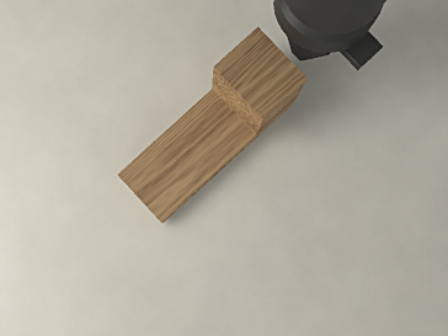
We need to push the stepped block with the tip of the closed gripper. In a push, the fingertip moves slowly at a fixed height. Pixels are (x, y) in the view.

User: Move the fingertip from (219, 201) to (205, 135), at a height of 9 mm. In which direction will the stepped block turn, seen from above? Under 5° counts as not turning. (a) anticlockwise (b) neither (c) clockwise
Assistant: c
